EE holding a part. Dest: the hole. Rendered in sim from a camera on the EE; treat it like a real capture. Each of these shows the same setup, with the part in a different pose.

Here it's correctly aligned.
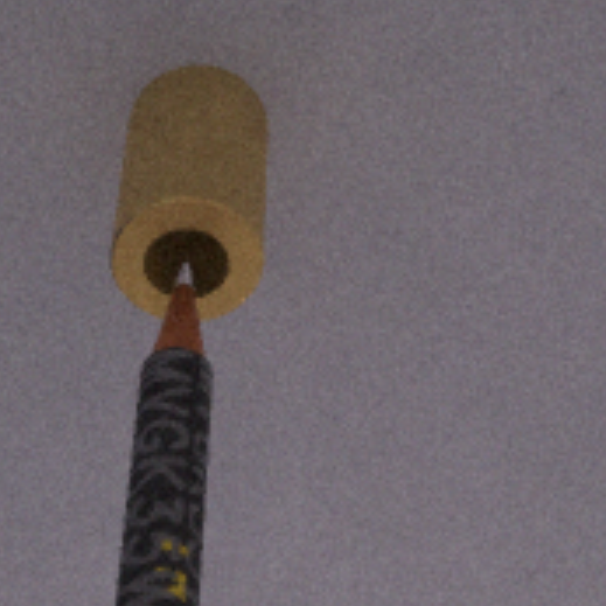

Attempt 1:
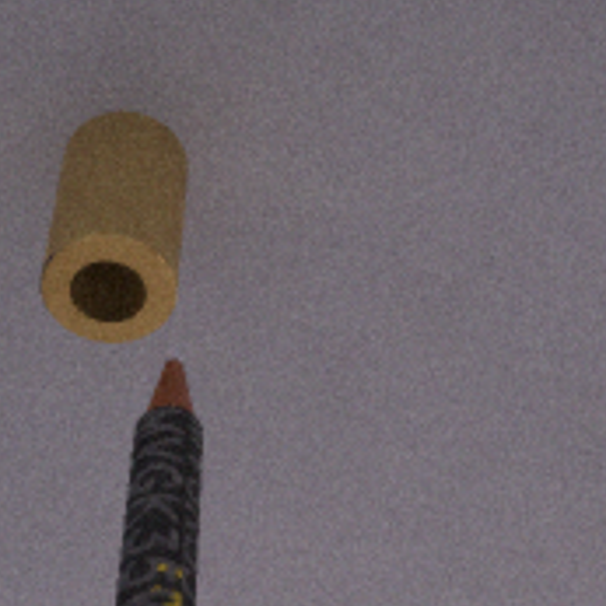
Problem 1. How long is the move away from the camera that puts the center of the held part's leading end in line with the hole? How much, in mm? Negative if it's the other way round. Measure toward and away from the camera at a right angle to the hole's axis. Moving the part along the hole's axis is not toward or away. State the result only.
+1.5
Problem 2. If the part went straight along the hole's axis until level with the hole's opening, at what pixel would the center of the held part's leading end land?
(180, 292)
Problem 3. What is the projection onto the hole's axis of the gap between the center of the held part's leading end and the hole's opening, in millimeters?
11.1

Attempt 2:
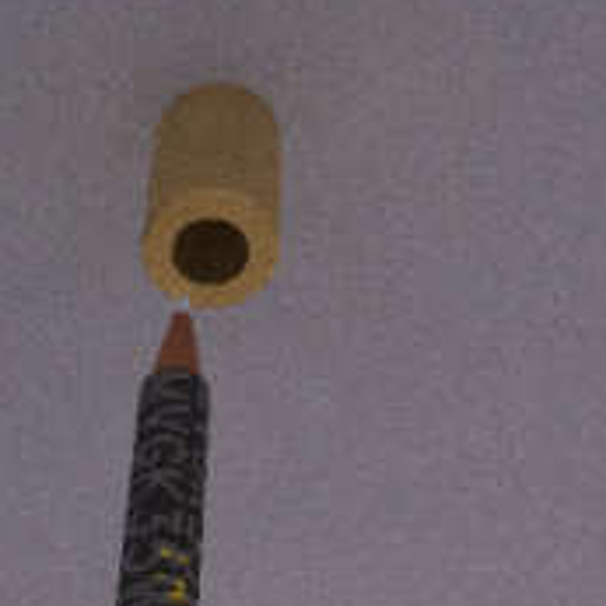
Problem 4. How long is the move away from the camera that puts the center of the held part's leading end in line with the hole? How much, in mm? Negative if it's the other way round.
+4.3
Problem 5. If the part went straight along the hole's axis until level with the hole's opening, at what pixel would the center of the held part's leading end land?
(189, 224)
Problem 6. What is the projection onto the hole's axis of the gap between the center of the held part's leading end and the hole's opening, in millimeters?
15.8

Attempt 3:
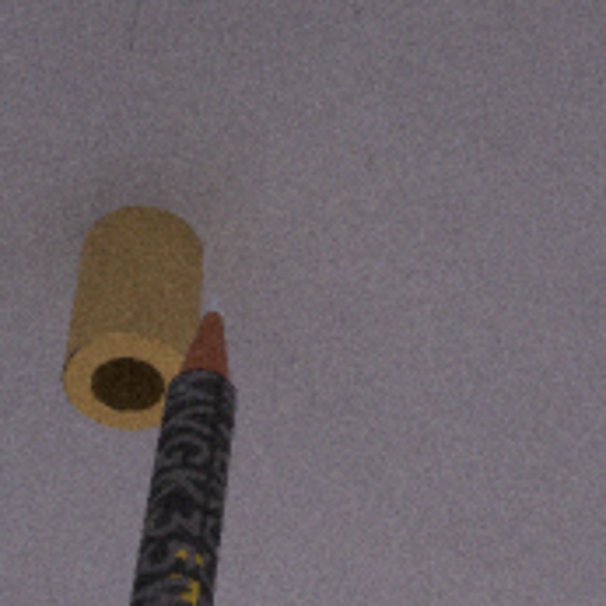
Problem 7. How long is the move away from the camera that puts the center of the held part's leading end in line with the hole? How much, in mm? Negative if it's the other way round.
+20.8
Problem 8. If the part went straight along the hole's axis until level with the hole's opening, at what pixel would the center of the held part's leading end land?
(217, 278)
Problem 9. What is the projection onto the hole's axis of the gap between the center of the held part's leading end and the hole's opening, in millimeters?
3.5
